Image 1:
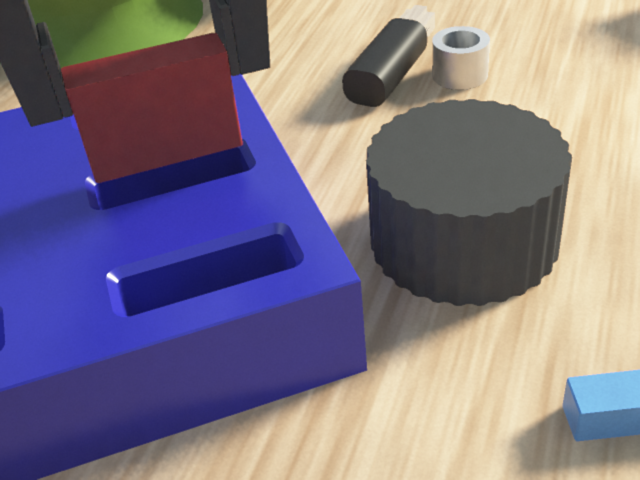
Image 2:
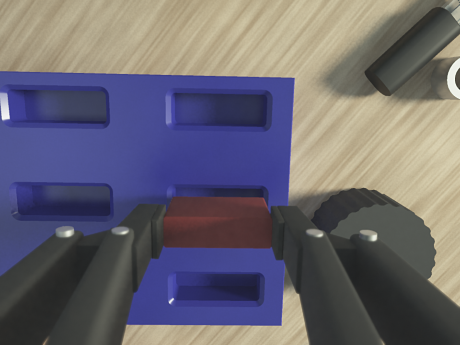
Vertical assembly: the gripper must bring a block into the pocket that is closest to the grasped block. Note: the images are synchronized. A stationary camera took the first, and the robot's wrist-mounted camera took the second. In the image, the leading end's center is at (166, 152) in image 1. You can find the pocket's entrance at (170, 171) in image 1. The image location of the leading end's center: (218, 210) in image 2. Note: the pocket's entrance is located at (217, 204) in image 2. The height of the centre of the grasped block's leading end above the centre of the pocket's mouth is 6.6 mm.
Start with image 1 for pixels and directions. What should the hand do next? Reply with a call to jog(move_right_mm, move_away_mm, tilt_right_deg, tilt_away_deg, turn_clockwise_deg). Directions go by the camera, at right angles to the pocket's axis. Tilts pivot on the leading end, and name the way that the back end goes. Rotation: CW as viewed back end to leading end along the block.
jog(-0.3, 0.7, 0, 0, 0)
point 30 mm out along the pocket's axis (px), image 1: (145, 72)
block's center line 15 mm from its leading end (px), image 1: (154, 103)
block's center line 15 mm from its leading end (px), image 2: (218, 221)
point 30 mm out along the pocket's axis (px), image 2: (217, 227)
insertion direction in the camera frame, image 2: [-0.02, -0.20, 0.98]
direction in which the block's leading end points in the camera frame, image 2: [-0.02, -0.20, 0.98]
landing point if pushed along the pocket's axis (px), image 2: (218, 205)
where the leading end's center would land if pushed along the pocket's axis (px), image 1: (171, 173)
